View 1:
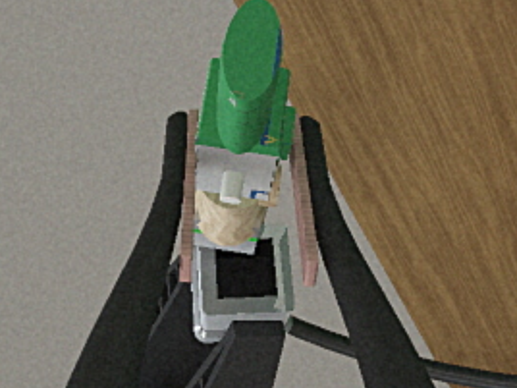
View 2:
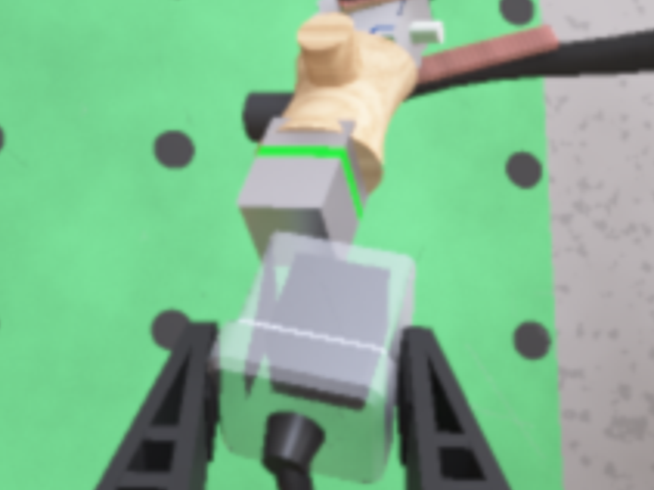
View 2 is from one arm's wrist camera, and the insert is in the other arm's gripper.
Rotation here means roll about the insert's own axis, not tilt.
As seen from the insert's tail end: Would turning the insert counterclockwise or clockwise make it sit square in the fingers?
counterclockwise

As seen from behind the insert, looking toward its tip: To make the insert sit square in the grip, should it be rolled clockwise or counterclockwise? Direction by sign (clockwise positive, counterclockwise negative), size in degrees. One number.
-7

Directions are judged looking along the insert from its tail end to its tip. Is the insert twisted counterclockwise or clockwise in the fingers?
clockwise
